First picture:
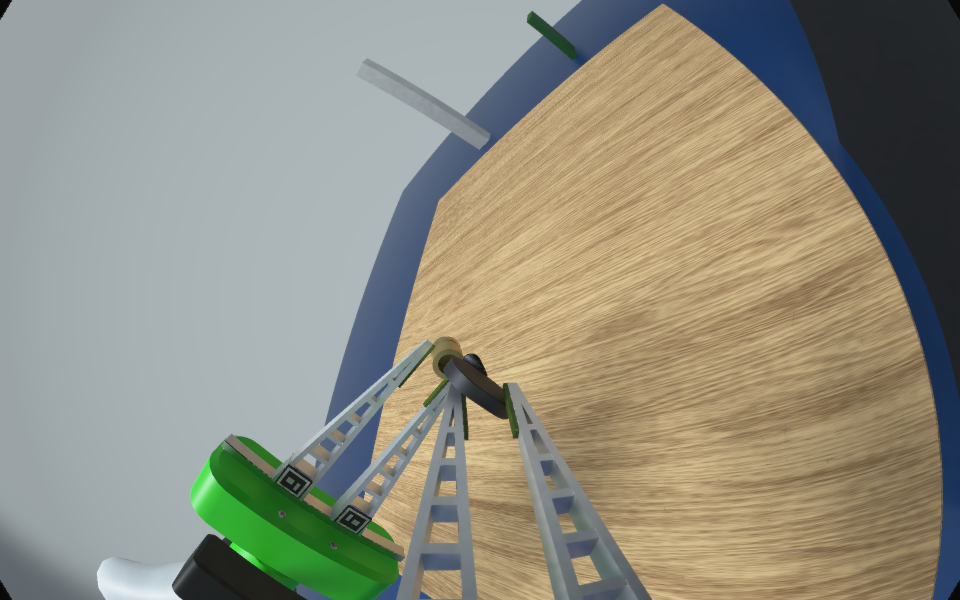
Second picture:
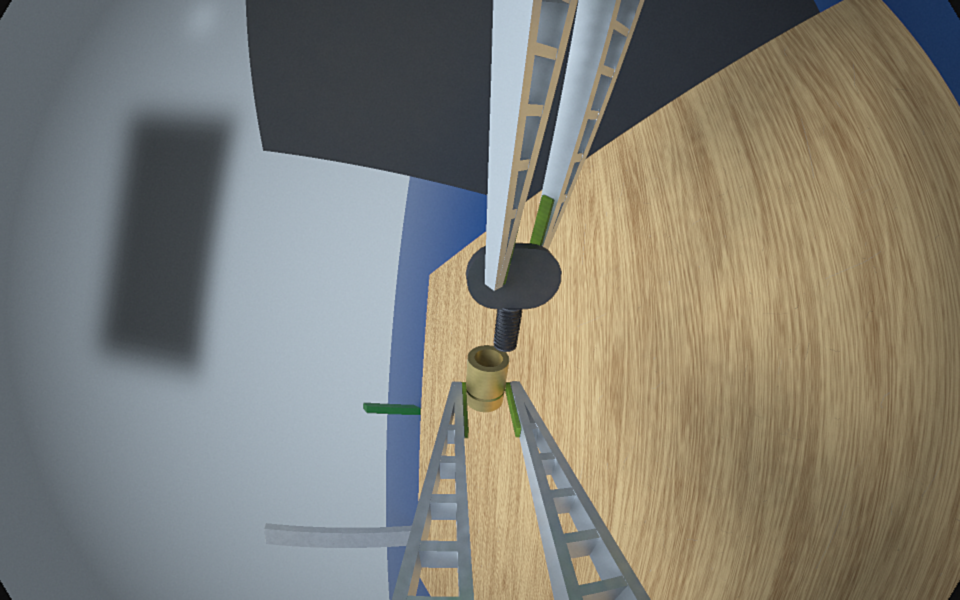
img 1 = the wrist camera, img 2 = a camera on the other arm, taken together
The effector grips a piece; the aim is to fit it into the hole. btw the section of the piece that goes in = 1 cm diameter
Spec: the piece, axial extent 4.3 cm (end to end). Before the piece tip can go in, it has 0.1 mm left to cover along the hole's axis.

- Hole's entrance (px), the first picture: (449, 364)
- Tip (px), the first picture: (470, 362)
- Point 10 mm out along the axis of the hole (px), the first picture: (450, 372)
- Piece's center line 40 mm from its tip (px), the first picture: (484, 397)
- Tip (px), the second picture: (504, 345)
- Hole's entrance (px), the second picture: (488, 357)
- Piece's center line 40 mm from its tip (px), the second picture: (516, 253)
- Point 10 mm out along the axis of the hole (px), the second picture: (490, 337)
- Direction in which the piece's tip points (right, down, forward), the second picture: [-0.07, 0.87, 0.50]
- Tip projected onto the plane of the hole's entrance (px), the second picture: (504, 345)
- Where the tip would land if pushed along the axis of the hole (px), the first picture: (470, 362)
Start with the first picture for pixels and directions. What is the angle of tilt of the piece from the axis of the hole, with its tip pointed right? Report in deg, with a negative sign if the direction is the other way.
0
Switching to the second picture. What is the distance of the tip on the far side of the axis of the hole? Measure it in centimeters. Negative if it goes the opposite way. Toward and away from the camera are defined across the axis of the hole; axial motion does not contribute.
0.91
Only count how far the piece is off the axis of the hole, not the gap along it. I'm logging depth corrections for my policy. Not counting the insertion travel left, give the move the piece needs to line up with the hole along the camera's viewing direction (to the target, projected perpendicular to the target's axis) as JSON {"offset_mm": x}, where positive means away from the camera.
{"offset_mm": -9.1}
